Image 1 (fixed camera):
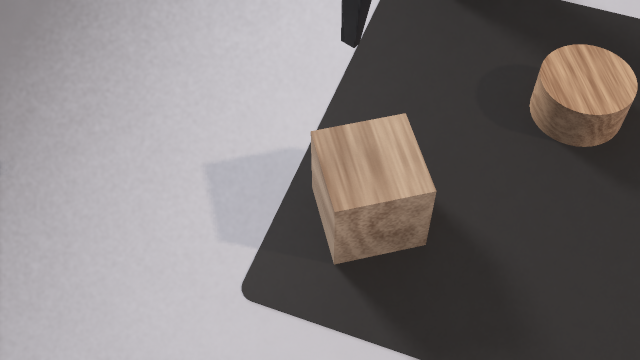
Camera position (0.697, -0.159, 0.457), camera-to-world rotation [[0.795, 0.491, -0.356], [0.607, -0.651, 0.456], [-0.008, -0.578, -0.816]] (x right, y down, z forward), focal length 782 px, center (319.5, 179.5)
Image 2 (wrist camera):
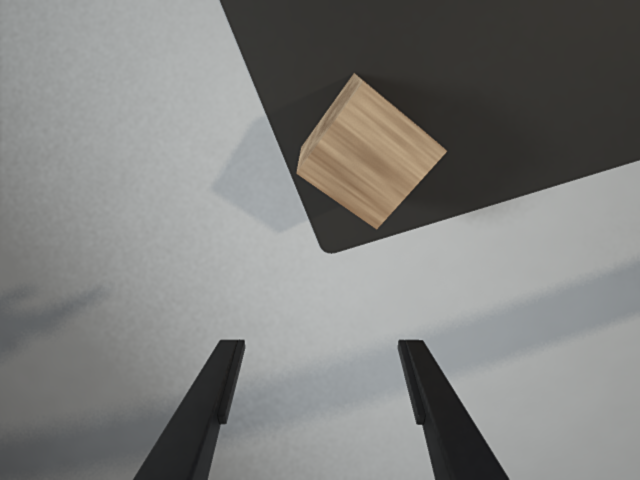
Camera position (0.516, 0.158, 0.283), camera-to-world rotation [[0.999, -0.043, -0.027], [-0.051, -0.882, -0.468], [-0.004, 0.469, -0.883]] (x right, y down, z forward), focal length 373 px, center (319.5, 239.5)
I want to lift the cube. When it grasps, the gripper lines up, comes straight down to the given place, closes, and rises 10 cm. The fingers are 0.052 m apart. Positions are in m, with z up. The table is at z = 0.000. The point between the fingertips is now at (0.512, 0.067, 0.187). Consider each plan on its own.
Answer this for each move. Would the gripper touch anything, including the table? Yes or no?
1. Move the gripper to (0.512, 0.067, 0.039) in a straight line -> Yes
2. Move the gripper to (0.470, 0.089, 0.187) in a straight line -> No
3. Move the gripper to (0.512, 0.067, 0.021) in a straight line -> Yes
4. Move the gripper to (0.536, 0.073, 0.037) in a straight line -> Yes
